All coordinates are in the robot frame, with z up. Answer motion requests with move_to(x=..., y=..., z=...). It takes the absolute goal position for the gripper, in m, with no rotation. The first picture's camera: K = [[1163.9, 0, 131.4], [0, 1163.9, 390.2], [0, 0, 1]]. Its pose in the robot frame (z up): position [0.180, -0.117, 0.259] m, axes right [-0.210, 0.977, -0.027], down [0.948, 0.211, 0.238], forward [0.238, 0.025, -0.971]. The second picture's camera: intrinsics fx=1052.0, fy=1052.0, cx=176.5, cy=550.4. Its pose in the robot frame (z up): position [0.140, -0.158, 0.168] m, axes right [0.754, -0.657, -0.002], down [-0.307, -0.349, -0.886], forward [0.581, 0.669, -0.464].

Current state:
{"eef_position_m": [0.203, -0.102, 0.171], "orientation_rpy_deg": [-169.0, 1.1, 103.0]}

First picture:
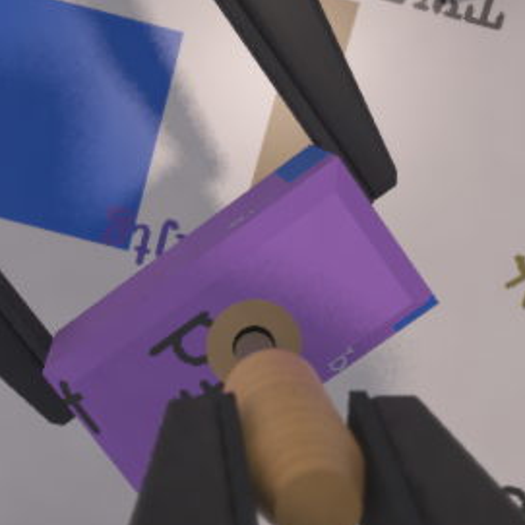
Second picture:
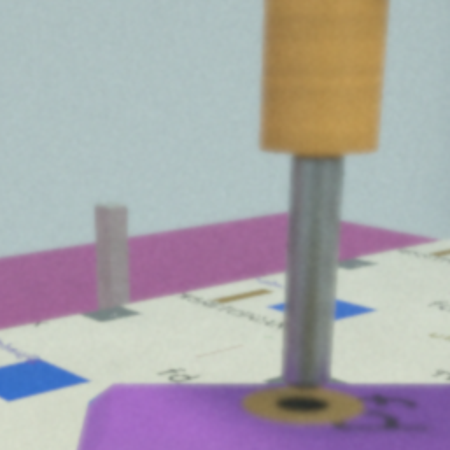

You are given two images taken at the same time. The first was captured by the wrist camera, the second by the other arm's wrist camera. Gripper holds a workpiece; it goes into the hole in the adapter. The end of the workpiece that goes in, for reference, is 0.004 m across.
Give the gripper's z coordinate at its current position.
0.171 m

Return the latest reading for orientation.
[-169.0, 1.1, 103.0]

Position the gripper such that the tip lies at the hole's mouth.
move_to(x=0.203, y=-0.102, z=0.169)
